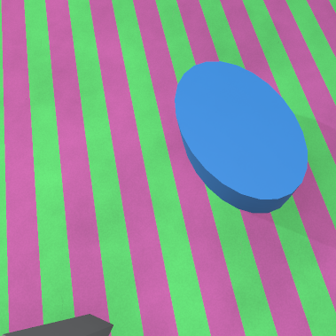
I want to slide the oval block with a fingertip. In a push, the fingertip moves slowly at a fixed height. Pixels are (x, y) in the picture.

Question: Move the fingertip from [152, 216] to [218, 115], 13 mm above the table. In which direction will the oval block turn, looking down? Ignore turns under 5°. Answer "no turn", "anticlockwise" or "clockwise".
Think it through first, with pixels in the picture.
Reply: In the picture, it goes mostly up.
The center of mass is at [237, 137].
The push's line passes left of the center of mass.
Pushing up, left of the center of mass, turns it clockwise.
Answer: clockwise
